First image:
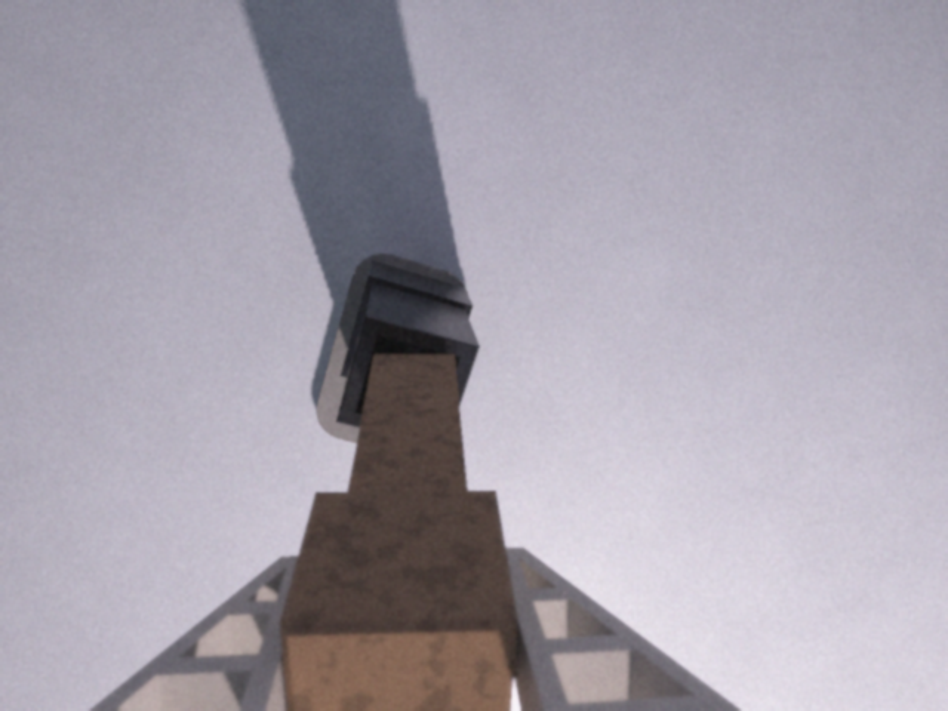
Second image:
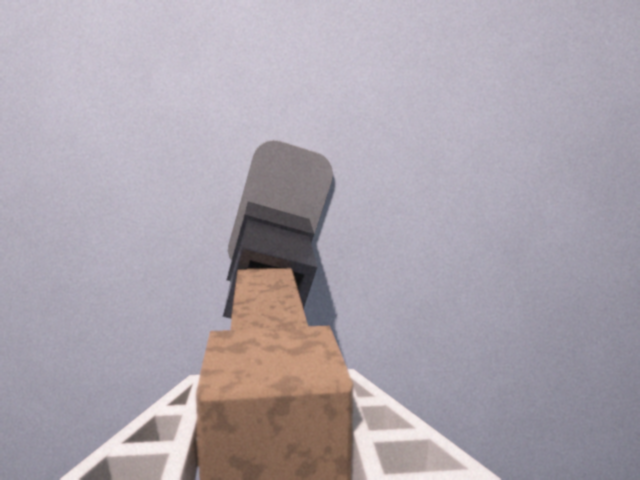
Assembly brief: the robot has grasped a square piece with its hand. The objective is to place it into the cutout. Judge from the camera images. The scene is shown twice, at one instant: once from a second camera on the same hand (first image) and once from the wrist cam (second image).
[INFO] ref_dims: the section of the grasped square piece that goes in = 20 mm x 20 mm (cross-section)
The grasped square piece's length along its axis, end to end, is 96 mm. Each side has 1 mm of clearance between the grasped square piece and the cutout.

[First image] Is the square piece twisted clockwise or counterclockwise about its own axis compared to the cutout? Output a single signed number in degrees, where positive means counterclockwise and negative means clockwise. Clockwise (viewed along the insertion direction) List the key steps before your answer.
Across its tip, its midline runs from [375, 390] to [453, 390]
Matched to the cutout, that would run from [376, 380] to [452, 400]
So it's rolled about 16° counterclockwise
Final answer: 16
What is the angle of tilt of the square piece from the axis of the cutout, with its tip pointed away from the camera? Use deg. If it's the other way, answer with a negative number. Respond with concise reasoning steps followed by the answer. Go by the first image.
If it were straight, the square piece would be seen about 20° from end-on
It's seen about 25° from end-on
Its back end leans 25 - 20 = 5° away from the camera, so its tip points toward the camera
Final answer: -5
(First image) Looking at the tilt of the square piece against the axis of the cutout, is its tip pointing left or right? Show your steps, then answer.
Tip at [414, 390]
50 mm back along its center line: [409, 503]
If it were straight, that would be at [419, 481]
The difference has a component of 10.6 px left
At about 5.4 px/mm, that's 10.6 / 5.4 = 2.0 mm
Its back end leans asin(2.0 / 50) = 2° that way, so its tip points right
Final answer: Right
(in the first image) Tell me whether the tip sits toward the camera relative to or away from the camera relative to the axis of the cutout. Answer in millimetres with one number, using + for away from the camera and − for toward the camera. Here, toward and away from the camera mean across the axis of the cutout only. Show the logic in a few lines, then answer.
The first image: tip at [414, 390], cutout at [407, 385]
The second image: tip at [265, 294], cutout at [269, 292]
Let g be the gap along the axis, d the offset away from the first image's camera, and s the offset to the right in the first image
s ≈ 1.8 mm
In the first image it looks 1.5 mm out along the axis: 0.33 g + 0.94 d - 0.01 s = 1.5
In the second image it looks 0.6 mm out along the axis: 0.4 g - 0.92 d + 0.04 s = 0.6
Solving: g = 2.8 mm, d = 0.6 mm
Final answer: 0.6
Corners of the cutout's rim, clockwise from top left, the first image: [377, 334], [460, 357], [435, 433], [354, 412]
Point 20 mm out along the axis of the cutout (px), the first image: [408, 413]
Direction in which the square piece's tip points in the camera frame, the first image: [-0.06, -0.37, 0.93]
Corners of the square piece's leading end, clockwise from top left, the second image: [237, 269], [290, 268], [291, 317], [239, 319]
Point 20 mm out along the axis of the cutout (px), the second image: [269, 315]
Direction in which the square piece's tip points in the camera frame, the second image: [-0.14, -0.20, 0.97]
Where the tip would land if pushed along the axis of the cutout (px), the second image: [265, 291]
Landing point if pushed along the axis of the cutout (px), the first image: [414, 387]
